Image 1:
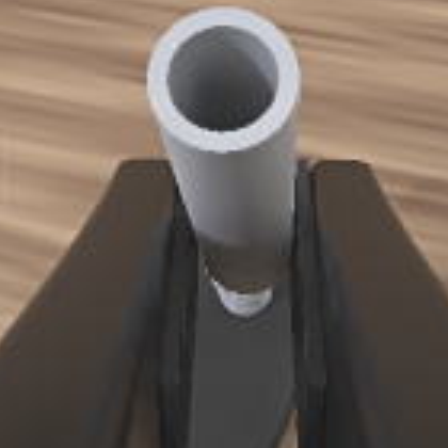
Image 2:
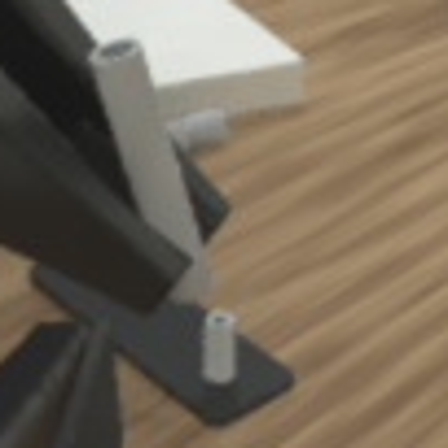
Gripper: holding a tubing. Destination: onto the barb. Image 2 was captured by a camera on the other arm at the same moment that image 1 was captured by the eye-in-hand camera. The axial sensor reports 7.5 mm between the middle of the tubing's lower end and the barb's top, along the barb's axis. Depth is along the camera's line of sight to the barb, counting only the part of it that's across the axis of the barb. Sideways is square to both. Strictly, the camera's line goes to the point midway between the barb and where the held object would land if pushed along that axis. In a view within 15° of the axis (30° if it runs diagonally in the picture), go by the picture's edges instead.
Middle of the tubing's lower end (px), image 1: [247, 251]
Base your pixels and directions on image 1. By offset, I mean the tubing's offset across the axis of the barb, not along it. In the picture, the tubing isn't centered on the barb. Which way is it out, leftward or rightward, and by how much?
Rightward, 1.7 mm
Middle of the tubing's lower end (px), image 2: [190, 289]
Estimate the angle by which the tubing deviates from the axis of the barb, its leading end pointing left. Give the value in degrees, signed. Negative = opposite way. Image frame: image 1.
2
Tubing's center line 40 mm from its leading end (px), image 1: [229, 126]
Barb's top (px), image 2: [219, 319]
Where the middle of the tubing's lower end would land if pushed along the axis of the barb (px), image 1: [258, 281]
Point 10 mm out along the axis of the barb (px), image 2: [220, 274]
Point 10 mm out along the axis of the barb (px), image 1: [209, 204]
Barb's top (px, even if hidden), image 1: [226, 245]
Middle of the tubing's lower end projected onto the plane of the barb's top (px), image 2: [191, 322]
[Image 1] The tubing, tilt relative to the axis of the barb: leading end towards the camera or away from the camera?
Away
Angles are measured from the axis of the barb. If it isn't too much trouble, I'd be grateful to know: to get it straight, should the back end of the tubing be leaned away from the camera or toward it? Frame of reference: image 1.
Away
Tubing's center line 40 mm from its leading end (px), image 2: [129, 97]
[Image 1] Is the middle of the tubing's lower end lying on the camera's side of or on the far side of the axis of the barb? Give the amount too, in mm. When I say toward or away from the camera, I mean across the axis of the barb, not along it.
Camera's side, 5.1 mm
